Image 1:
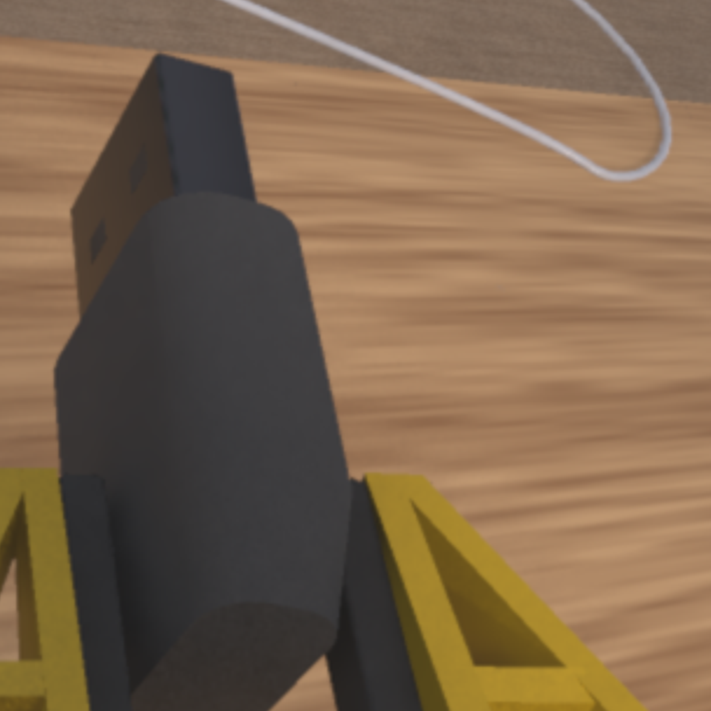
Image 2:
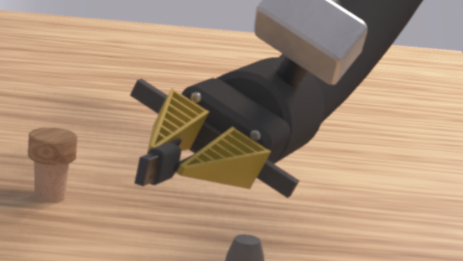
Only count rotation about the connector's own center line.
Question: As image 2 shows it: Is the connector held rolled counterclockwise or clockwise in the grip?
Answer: counterclockwise

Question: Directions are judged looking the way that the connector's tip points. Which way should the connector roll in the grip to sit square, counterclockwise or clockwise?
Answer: counterclockwise

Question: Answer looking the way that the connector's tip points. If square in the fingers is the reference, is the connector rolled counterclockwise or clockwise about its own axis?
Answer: clockwise
